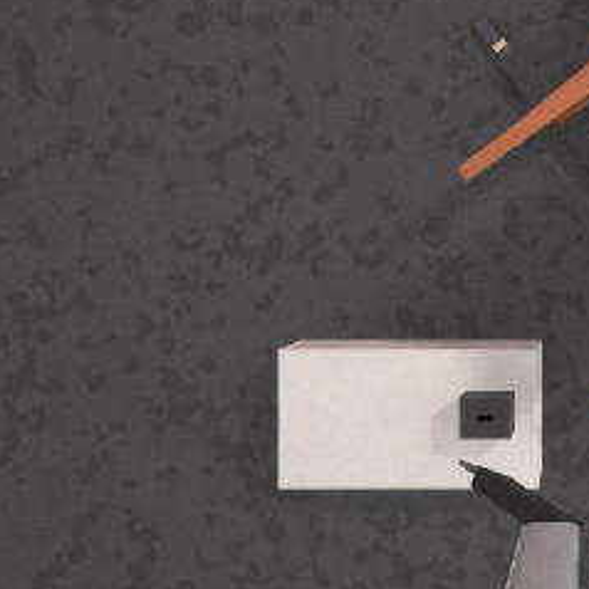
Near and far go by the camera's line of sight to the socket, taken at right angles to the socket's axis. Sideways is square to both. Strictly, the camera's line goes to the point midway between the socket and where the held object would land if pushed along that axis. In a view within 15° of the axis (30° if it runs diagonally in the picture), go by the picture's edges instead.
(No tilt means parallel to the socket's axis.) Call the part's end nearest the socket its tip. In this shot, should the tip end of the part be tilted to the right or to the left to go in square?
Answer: It should be tilted to the right.
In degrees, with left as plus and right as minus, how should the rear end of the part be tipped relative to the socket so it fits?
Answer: +28.9°
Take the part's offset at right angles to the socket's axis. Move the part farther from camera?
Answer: No
